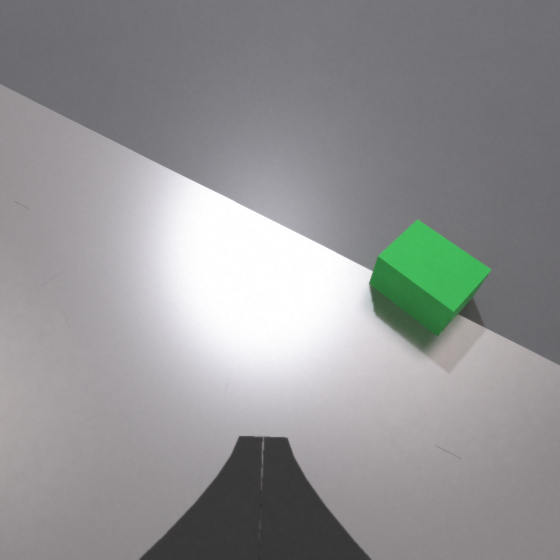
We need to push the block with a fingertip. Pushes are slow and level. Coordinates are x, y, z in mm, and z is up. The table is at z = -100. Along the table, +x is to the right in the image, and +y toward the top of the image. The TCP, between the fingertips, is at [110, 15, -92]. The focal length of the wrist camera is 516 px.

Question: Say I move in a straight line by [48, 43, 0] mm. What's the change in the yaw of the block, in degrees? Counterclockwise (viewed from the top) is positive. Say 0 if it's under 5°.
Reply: 20
